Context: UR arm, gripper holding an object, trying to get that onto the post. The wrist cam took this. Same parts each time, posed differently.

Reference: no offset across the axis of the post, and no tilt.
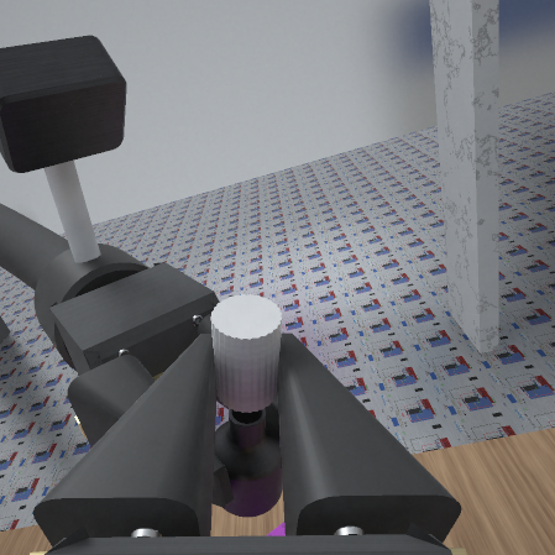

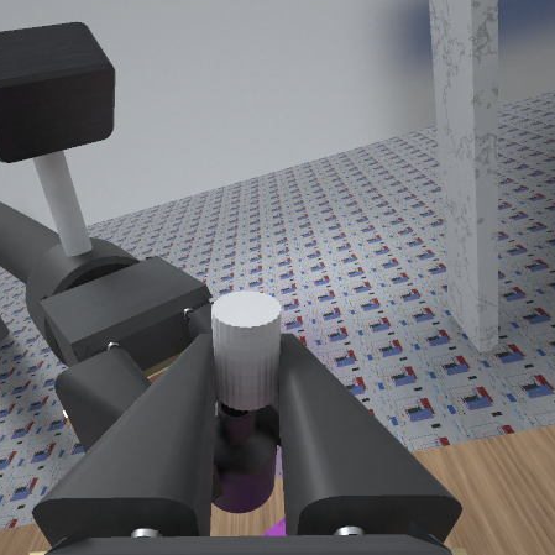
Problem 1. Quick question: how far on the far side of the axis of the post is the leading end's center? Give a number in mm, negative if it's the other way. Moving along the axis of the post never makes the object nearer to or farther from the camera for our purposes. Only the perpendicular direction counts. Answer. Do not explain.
-0.3

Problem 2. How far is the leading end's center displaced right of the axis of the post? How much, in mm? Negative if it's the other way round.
3.3
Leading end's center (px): (247,388)

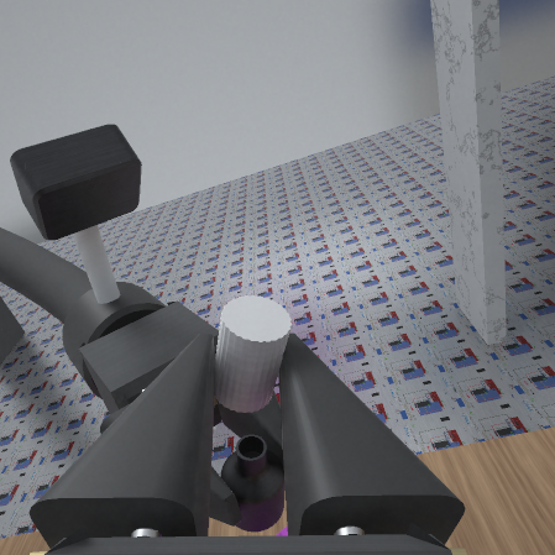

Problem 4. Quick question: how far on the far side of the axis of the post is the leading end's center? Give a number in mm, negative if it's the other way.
-8.9

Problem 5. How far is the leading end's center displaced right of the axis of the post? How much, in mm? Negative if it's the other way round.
-1.8
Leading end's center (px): (242,388)

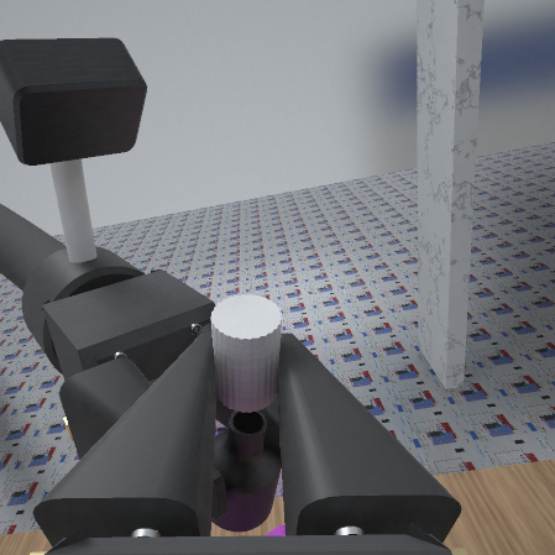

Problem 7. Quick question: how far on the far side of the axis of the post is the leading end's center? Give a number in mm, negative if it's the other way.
2.5

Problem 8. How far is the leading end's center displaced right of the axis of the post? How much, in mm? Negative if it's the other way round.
-1.8
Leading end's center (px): (246,388)
